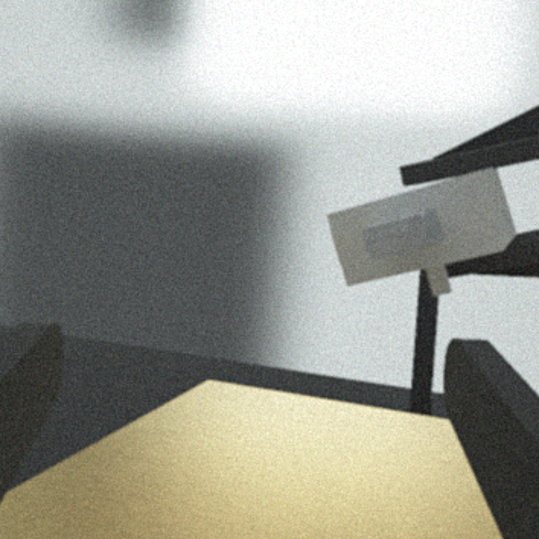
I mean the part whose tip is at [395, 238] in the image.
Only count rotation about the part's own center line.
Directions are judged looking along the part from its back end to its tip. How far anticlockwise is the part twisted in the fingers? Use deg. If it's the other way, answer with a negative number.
-5

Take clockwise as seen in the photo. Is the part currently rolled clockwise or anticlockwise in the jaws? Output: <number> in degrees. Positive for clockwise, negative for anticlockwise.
-5
